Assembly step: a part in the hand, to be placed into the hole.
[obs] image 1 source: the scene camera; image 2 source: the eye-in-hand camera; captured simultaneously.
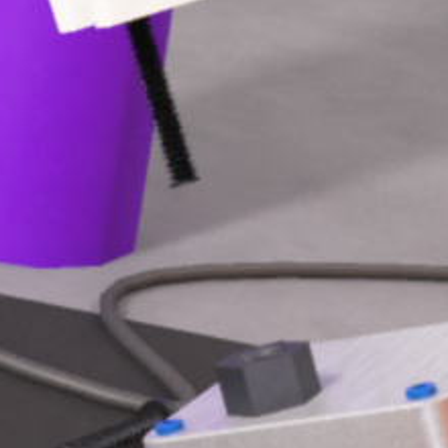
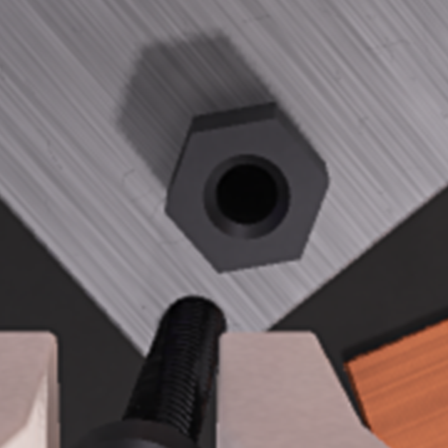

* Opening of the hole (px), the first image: (261, 353)
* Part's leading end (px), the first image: (185, 183)
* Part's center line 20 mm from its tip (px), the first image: (154, 79)
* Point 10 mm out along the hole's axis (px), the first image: (247, 301)
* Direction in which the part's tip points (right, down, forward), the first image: [0.29, 0.96, 0.03]
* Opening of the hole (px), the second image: (246, 197)
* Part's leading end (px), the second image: (194, 325)
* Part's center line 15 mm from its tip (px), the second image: (176, 381)
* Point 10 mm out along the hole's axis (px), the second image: (247, 220)
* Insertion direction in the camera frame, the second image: [0.00, -0.29, 0.96]
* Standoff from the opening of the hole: 33.7 mm
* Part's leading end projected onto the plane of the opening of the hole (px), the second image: (201, 230)
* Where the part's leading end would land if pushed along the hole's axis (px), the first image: (232, 357)
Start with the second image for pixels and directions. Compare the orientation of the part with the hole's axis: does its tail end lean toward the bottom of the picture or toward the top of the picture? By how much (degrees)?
0 deg
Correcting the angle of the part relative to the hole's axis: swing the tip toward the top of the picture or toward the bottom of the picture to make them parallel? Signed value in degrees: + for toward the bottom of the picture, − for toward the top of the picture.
0
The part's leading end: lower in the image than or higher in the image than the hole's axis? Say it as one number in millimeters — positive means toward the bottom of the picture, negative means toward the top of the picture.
3.6
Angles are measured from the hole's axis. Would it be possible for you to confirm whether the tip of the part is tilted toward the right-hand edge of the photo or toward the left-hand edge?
It is tilted toward the right-hand edge.
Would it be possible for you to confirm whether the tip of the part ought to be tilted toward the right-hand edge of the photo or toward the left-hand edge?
It ought to be tilted toward the left-hand edge.
